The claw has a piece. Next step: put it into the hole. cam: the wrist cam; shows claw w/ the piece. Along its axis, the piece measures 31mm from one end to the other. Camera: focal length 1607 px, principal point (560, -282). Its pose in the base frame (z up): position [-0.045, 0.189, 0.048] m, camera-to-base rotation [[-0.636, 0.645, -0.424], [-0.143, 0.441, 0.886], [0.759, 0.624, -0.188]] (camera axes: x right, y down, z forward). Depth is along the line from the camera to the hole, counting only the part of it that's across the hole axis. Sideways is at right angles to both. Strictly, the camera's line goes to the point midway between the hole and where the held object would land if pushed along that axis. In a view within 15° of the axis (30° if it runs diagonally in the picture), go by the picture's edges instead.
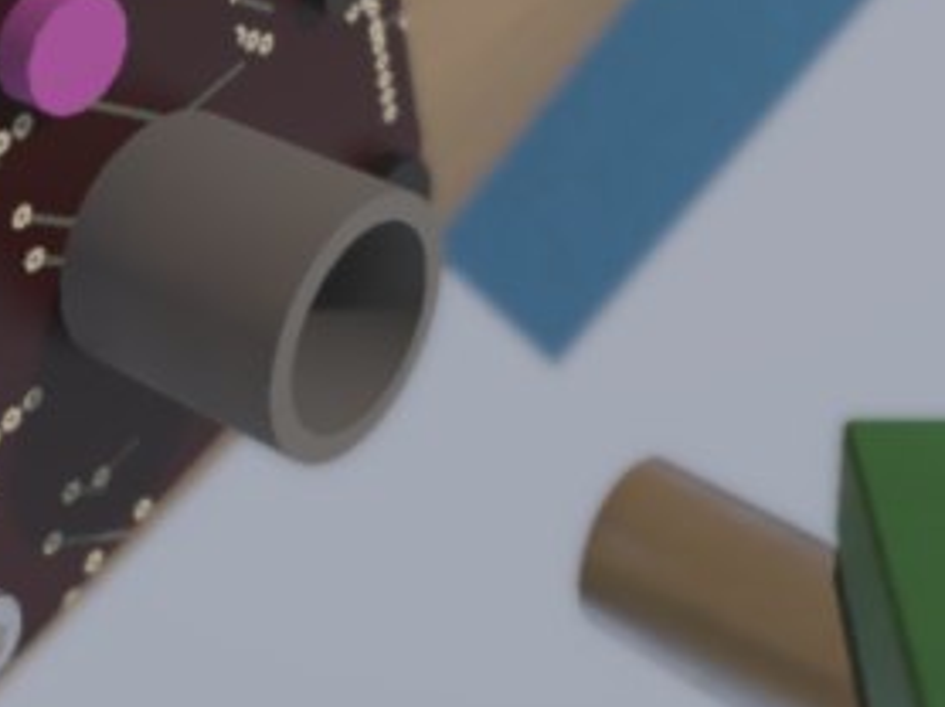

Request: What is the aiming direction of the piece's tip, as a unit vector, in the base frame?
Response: [0.14, 0.63, -0.76]

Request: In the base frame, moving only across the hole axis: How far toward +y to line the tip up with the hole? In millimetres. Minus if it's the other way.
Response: -8.9

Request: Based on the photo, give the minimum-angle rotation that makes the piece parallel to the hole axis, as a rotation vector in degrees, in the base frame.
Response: [-9, -3, -4]

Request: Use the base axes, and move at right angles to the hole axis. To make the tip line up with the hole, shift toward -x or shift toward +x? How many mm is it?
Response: 1.6 mm -x

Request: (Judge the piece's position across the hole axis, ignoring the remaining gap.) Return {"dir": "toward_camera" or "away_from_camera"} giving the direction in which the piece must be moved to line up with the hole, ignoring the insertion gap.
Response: {"dir": "toward_camera"}

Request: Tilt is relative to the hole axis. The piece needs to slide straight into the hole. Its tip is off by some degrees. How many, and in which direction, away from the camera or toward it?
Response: 9.8 degrees, away from the camera.
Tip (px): (631, 541)
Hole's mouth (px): (362, 326)
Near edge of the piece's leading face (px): (590, 523)
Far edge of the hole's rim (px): (408, 350)
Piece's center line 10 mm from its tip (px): (792, 631)
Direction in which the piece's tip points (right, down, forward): [-0.76, -0.11, 0.64]
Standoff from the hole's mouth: 14.5 mm
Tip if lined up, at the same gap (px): (596, 433)
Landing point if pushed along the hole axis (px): (410, 433)
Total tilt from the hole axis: 10.0°
